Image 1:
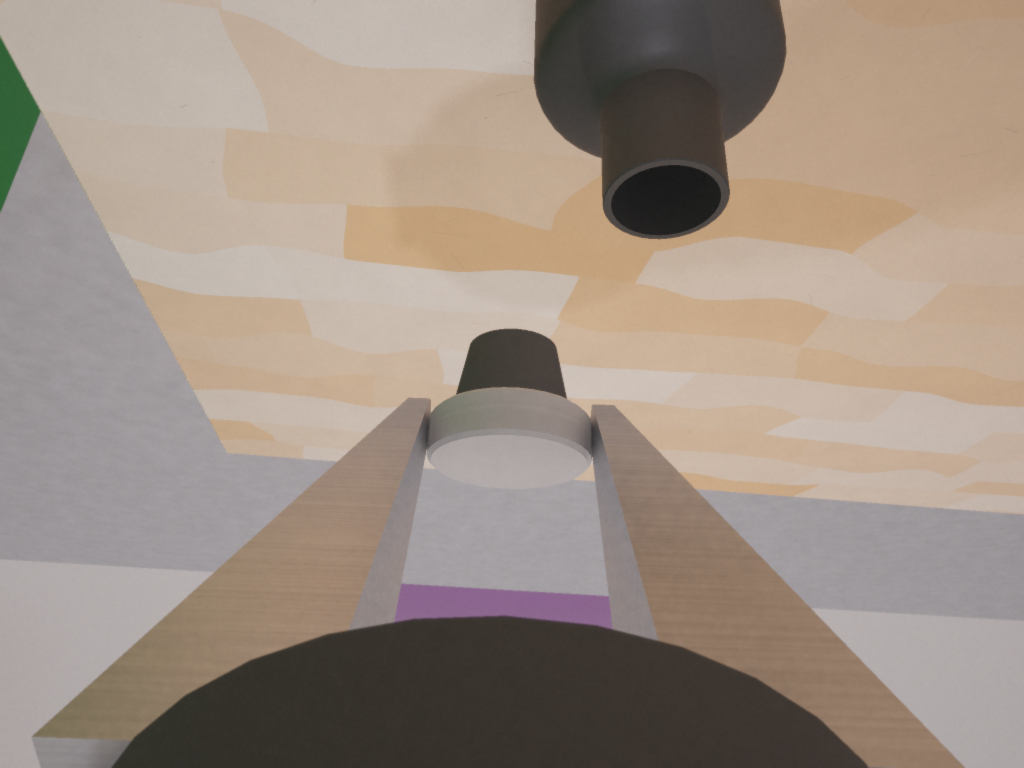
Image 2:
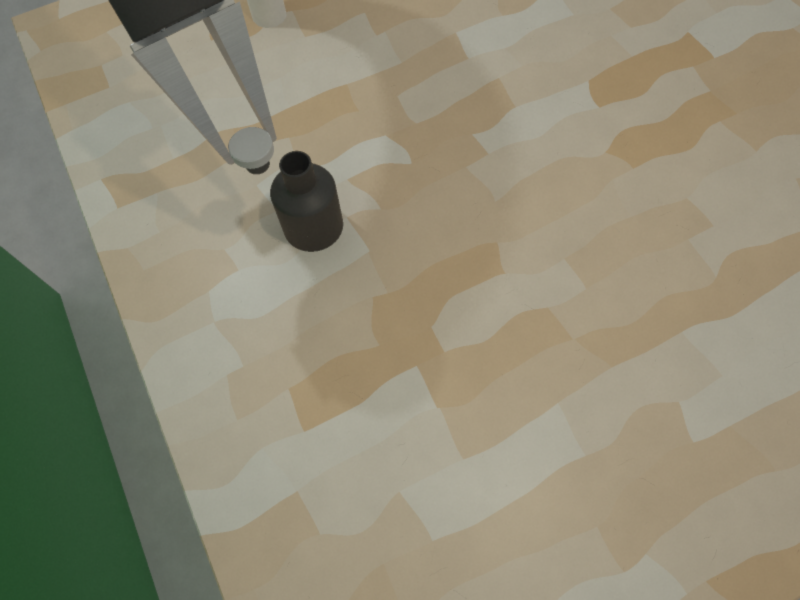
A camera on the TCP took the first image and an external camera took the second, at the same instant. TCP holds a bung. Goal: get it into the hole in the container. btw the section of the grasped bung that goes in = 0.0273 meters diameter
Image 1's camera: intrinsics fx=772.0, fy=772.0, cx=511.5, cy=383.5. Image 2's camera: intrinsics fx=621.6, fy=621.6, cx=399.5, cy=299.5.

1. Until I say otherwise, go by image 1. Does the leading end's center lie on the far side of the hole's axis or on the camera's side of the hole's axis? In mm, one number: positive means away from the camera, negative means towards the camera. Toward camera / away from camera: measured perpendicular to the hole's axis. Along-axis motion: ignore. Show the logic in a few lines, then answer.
Image 1: leading end at [513, 350], hole at [665, 202]
Image 2: leading end at [257, 164], hole at [295, 163]
Let g be the gap along the axis, d the offset away from image 1's camera, and s the offset to the right in image 1
s ≈ -38.9 mm
In image 1 it looks 31.5 mm out along the axis: 0.78 g + 0.62 d + 0.07 s = 31.5
In image 2 it looks 7.4 mm out along the axis: 0.62 g - 0.71 d + 0.32 s = 7.4
Solving: g = 39.0 mm, d = 6.1 mm
=> +6.1
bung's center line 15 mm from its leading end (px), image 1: [511, 405]
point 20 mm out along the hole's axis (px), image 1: [669, 267]
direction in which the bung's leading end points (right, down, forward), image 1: [0.03, -0.90, 0.44]
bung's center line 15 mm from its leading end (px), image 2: [253, 154]
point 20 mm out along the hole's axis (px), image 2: [291, 150]
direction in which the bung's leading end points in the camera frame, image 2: [0.03, 0.42, 0.91]
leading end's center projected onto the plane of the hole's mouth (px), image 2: [267, 189]
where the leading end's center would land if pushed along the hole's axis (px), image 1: [517, 222]

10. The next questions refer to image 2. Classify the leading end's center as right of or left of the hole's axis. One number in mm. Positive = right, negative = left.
-33.7

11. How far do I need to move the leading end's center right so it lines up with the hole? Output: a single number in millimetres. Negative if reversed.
+33.7
